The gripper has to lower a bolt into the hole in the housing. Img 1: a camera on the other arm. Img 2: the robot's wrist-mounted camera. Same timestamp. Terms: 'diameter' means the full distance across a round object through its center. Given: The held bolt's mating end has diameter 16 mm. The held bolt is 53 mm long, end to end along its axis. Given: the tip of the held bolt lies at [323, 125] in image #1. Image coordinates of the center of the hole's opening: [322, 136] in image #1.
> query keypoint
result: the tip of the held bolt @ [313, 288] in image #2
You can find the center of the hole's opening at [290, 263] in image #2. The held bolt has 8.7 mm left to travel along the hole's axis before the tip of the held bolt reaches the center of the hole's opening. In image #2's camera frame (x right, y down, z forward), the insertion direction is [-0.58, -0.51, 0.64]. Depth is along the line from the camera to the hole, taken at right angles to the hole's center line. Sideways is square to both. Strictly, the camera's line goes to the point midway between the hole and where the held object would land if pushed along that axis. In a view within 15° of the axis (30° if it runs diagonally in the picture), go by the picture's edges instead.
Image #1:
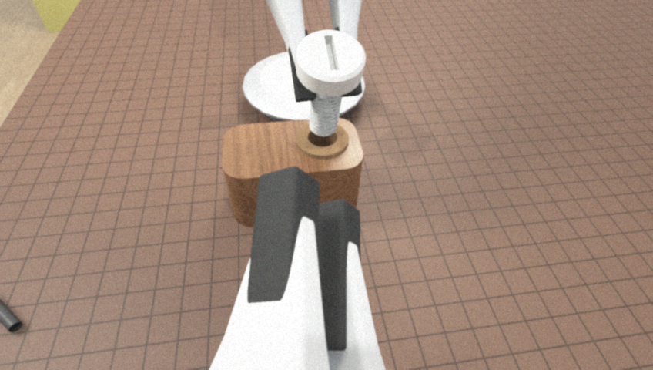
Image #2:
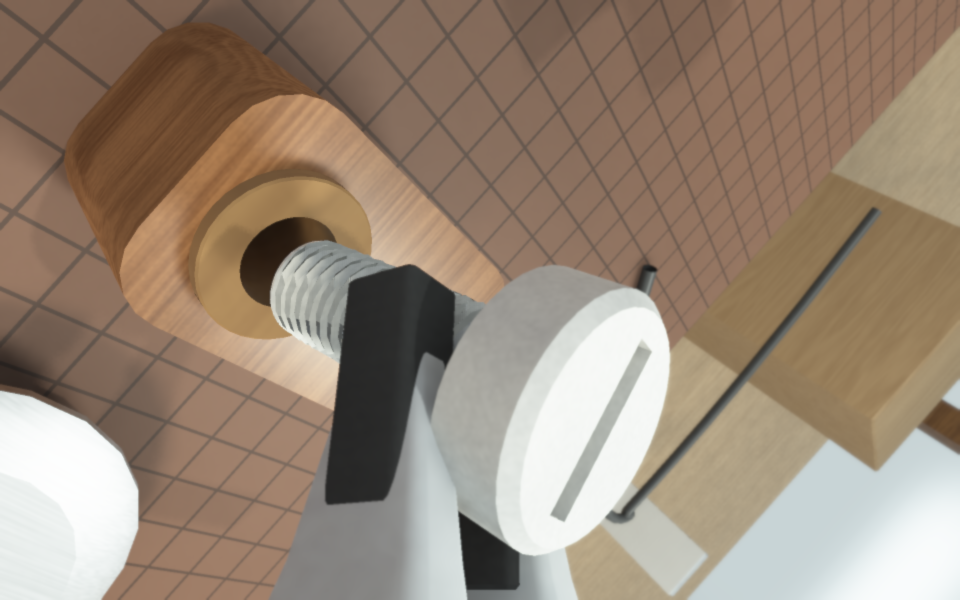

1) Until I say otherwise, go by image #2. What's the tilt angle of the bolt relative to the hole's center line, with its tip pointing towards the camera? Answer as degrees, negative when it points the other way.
-4
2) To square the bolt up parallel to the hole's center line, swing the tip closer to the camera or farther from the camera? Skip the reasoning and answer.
Closer
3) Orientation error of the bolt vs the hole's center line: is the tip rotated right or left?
Left
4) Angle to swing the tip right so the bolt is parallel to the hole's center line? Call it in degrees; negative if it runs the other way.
15
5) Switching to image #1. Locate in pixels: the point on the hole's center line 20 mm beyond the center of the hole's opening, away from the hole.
[323, 108]
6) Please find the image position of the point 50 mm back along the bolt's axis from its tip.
[330, 58]
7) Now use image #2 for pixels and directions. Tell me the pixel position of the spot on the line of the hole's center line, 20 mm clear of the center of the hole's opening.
[346, 329]
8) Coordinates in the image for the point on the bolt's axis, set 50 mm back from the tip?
[576, 416]
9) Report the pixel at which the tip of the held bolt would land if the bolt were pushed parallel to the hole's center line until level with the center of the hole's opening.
[290, 261]
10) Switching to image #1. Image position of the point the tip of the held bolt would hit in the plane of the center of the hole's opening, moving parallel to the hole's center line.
[323, 137]
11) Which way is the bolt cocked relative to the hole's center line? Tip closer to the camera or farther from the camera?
Farther
